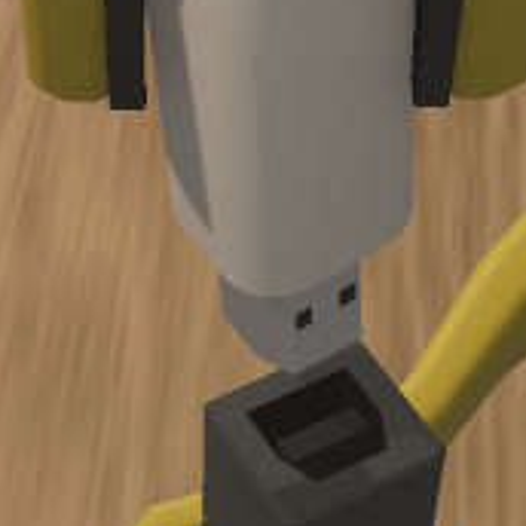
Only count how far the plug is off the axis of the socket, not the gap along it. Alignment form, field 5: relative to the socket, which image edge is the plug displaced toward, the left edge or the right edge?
Left edge
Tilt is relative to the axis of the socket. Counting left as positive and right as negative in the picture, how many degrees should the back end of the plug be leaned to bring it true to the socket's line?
-4.5°
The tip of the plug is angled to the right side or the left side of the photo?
It is angled to the right side.
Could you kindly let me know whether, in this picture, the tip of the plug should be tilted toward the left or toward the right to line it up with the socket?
The tip should be tilted toward the left.
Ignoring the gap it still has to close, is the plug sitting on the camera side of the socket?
No
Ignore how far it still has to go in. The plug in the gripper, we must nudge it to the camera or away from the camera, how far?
To the camera, 3.6 mm.
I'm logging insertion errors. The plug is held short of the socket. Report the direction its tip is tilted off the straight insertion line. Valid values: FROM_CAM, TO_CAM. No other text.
FROM_CAM
